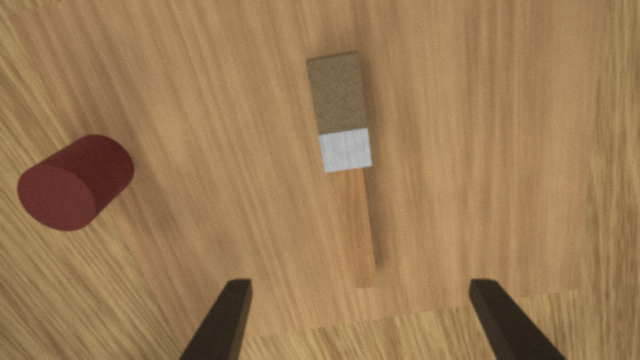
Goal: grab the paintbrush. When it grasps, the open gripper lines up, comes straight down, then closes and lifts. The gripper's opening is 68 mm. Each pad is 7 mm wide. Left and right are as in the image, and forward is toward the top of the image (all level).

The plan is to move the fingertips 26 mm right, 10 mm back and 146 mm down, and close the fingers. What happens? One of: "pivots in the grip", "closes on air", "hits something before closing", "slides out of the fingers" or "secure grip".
hits something before closing

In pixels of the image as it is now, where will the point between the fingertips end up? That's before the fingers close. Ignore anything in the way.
(382, 146)

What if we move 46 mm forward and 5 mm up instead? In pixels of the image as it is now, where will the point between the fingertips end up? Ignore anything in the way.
(370, 156)

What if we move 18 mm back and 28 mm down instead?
(352, 273)

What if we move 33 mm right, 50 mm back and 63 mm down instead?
(409, 279)

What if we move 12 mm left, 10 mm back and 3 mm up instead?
(322, 316)

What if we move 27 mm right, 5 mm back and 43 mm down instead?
(416, 225)

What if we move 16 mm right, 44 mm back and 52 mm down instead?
(380, 282)

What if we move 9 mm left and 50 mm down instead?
(330, 205)

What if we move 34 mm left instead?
(252, 284)
